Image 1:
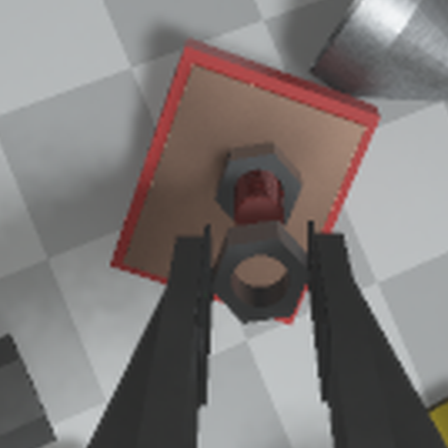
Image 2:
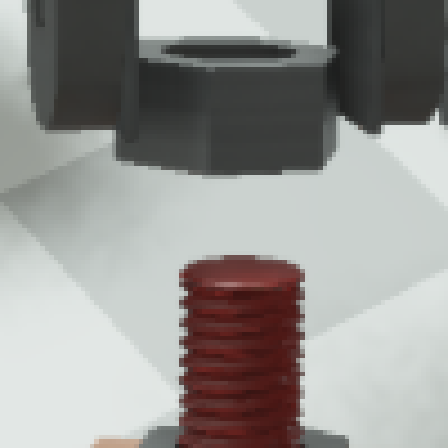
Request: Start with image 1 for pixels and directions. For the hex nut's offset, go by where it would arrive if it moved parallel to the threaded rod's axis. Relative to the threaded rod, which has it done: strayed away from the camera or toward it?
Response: away

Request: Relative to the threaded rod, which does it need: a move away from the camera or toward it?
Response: toward
